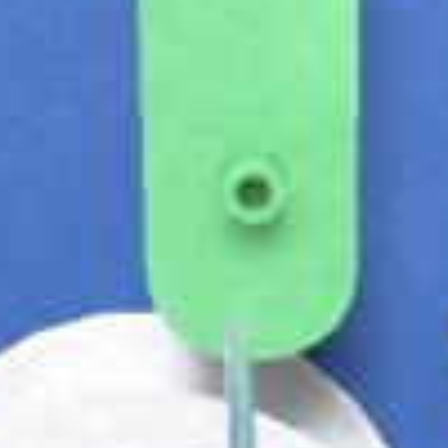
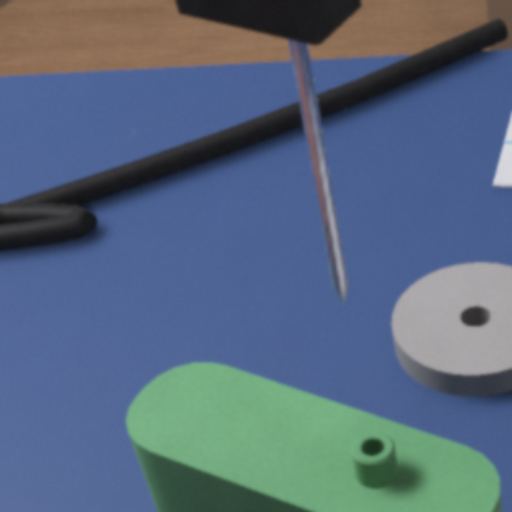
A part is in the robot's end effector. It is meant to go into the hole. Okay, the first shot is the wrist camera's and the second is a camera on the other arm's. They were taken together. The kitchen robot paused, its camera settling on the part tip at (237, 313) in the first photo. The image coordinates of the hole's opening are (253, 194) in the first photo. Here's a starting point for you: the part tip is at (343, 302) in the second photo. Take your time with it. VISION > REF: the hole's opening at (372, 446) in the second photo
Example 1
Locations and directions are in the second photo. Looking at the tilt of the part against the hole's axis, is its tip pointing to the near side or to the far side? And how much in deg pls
Far side, 0.5 degrees

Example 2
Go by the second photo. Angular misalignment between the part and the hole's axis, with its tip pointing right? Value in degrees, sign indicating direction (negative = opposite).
0.0

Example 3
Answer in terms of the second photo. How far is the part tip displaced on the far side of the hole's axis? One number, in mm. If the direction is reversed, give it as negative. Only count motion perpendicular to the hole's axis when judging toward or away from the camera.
-2.4
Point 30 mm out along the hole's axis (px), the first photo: (263, 296)
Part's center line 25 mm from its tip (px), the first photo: (241, 435)
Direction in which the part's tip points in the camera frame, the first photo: [0.01, -0.27, 0.96]
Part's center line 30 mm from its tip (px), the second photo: (310, 114)
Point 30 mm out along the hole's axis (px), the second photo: (348, 300)
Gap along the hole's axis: 31.8 mm
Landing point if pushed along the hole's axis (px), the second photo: (370, 458)
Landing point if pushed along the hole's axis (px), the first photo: (231, 203)

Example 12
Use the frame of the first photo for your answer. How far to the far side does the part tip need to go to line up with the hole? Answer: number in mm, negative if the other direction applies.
-0.8
